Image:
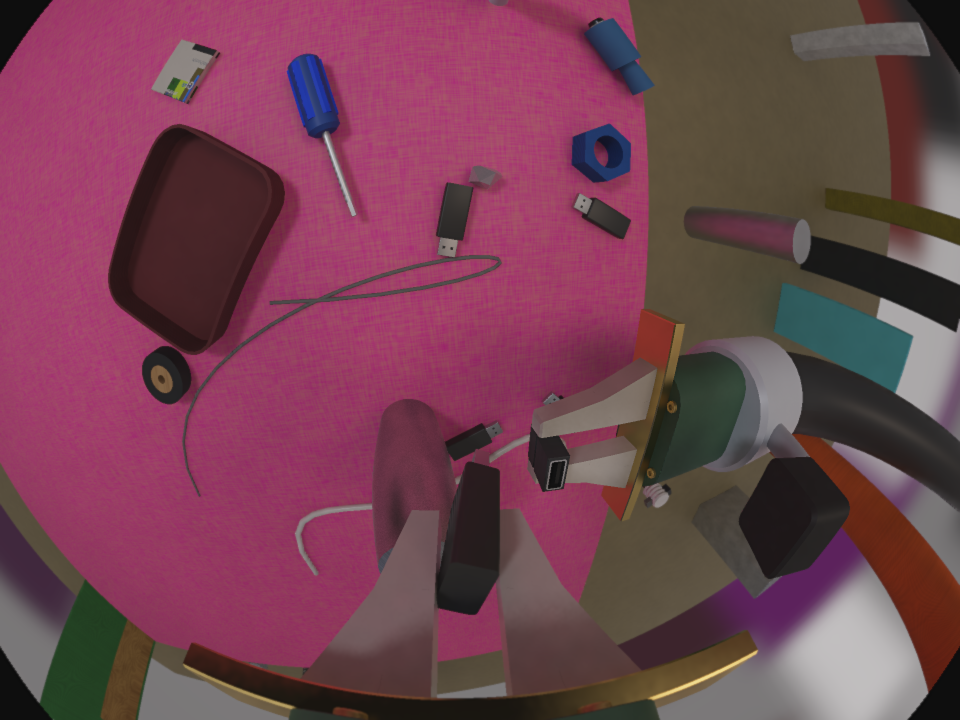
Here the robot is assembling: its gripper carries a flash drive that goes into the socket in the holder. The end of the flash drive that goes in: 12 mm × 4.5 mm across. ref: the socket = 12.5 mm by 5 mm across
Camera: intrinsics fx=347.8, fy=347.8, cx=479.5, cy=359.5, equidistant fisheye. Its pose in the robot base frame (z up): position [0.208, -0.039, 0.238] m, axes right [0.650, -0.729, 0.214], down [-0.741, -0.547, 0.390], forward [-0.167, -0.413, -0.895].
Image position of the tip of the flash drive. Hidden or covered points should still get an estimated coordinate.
(477, 465)

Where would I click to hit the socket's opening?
(556, 475)

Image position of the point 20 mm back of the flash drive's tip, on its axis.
(473, 505)

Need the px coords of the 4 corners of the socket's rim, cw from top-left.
(551, 462), (565, 460), (560, 487), (547, 489)

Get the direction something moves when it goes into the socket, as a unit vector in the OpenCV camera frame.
[-0.13, -0.38, 0.92]

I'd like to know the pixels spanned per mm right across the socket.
2.9

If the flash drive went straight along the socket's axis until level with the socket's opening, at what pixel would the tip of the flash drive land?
(476, 461)

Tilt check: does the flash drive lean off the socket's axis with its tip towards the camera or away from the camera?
Away

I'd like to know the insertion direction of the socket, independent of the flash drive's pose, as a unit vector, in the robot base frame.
[0.04, -0.08, -1.00]

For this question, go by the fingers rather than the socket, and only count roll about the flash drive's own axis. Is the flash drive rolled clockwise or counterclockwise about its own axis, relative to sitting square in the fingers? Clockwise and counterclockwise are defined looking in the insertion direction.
Clockwise

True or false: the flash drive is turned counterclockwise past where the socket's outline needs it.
False

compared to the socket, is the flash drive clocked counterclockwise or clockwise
clockwise

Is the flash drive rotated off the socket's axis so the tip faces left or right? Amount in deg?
7.7 deg right

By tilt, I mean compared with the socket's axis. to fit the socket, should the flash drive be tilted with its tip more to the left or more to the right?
left

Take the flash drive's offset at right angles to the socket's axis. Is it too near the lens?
Yes

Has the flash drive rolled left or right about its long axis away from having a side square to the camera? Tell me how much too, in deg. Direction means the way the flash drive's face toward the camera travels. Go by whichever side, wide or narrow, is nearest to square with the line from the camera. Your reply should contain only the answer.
11.3 deg right

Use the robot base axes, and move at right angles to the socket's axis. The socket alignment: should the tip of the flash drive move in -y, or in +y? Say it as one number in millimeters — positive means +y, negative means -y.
-27

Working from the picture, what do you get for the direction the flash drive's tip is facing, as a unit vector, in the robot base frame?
[0.07, -0.28, -0.96]
